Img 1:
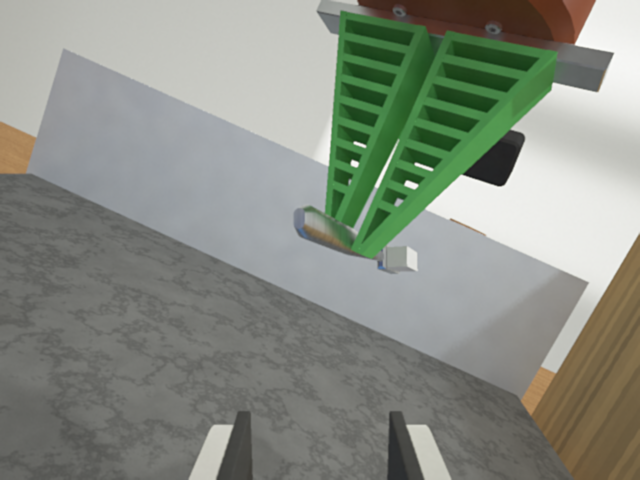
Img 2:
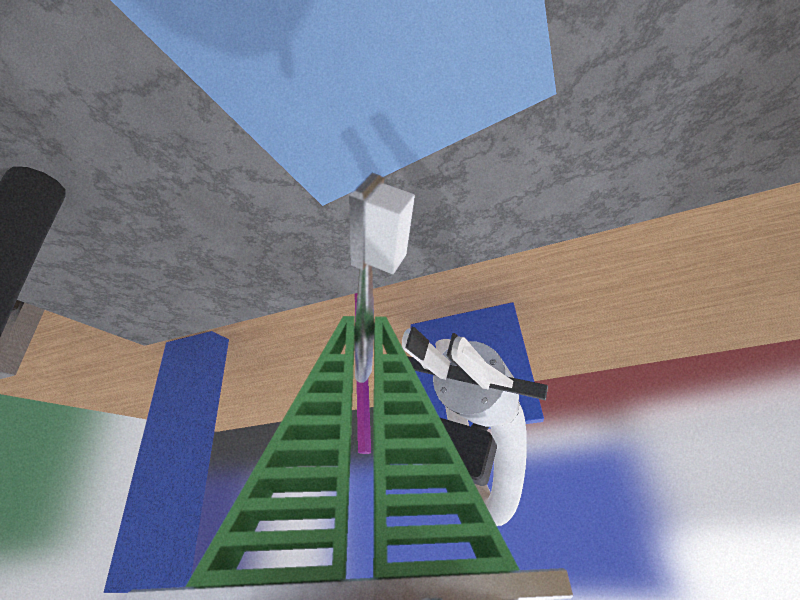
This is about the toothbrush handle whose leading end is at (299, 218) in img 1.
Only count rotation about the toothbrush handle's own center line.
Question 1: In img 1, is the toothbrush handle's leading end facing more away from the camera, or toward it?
toward

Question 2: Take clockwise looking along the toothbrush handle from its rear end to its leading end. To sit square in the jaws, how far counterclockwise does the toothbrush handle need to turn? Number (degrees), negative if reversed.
27

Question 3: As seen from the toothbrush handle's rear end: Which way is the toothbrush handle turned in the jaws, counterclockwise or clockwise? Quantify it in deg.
clockwise, 27°
